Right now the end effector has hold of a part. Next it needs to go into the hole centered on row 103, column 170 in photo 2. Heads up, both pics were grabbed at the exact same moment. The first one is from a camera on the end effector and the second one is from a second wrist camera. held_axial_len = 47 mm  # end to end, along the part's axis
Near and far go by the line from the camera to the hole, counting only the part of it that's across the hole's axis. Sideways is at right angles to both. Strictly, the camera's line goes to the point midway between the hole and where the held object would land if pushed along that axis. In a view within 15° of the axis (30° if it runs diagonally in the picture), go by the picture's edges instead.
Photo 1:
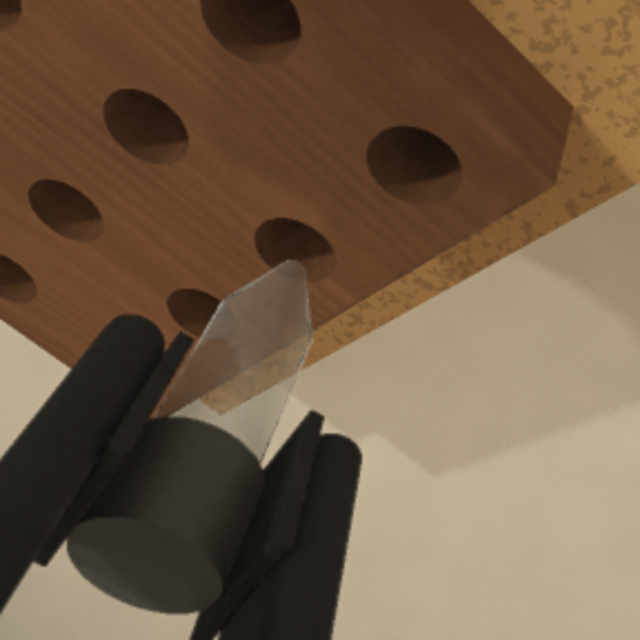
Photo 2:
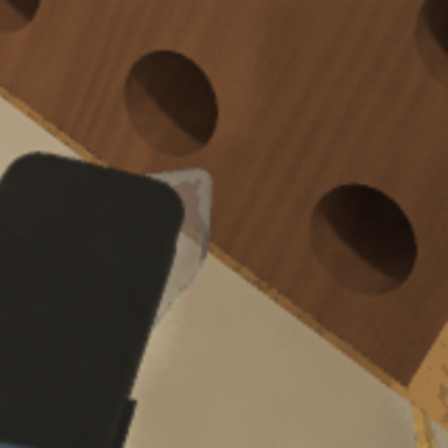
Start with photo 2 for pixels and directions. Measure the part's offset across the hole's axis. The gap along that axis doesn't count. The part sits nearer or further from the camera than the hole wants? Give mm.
Nearer, 8.7 mm.
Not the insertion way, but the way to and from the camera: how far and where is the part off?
8.7 mm too close to the camera
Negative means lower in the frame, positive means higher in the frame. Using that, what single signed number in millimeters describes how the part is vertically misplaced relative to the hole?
-10.8 mm
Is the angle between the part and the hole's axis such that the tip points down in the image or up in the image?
up
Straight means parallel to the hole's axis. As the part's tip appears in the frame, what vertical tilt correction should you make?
Tip tilted down
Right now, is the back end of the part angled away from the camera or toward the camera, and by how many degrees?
Toward the camera, 3.4 degrees
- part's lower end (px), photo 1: (294, 268)
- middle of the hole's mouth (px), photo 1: (295, 251)
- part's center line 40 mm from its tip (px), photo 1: (175, 506)
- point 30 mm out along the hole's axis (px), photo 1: (212, 391)
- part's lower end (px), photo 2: (199, 181)
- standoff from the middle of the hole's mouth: 13.9 mm
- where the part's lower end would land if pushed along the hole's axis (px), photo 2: (253, 142)
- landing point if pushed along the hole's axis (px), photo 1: (328, 209)
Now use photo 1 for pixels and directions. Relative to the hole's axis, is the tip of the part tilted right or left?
left
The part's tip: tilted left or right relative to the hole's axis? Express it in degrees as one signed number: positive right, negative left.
-2.4
